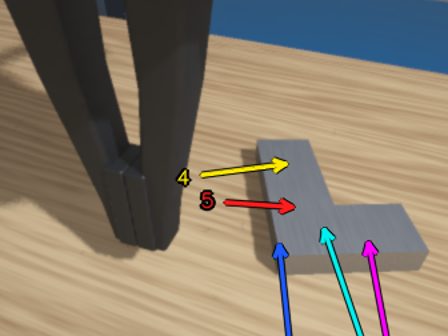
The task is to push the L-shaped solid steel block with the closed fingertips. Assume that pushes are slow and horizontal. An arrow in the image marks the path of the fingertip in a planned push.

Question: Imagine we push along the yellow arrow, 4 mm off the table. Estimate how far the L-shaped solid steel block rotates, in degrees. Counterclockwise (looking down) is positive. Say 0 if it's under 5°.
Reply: -26
